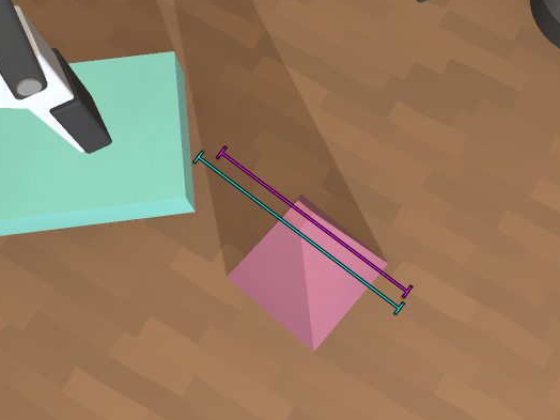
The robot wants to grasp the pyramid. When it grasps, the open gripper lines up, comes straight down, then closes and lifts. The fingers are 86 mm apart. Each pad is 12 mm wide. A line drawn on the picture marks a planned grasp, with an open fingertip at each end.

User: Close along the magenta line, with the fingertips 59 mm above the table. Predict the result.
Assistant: It's held firmly, and lifts cleanly.
